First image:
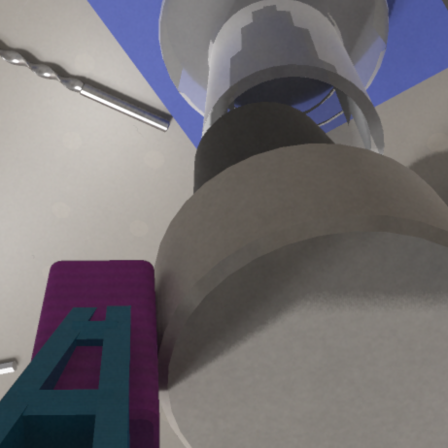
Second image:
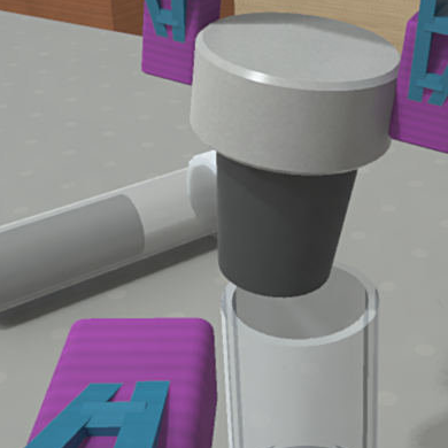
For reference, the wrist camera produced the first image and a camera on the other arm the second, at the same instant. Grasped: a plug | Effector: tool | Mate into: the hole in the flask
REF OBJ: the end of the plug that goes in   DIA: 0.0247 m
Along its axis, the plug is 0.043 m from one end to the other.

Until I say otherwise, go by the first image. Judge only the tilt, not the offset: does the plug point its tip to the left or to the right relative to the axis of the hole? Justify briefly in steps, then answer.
Tip at (261, 163)
30 mm back along its center line: (308, 288)
If it were straight, that would be at (270, 289)
The difference has a component of 37.6 px to the right
At about 9.09 px/mm, that's 37.6 / 9.09 = 4.1 mm
Its tail end leans asin(4.1 / 30) = 8° that way, so its tip points to the left
=> Left

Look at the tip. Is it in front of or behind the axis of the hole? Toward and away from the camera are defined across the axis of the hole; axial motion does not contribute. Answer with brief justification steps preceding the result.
The first image: tip at (261, 163), hole at (290, 148)
The second image: tip at (274, 263), hole at (300, 297)
Let g be the gap along the axis, d the offset away from the first image's camera, and s the offset to the right in the first image
s ≈ -4.9 mm
In the first image it looks 1.6 mm out along the axis: 0.46 g + 0.89 d + 0.04 s = 1.6
In the second image it looks 6.2 mm out along the axis: 0.84 g - 0.54 d - 0.11 s = 6.2
Solving: g = 6.0 mm, d = -1.1 mm
=> In front
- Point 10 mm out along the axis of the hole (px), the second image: (299, 250)
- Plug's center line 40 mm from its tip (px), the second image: (299, 60)
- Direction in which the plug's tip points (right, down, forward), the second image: [-0.11, 0.92, 0.39]
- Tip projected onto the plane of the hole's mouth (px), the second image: (275, 292)
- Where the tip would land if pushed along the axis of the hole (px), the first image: (259, 146)

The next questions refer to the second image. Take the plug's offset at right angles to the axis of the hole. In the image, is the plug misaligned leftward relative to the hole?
Yes

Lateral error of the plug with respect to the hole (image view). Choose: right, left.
Left
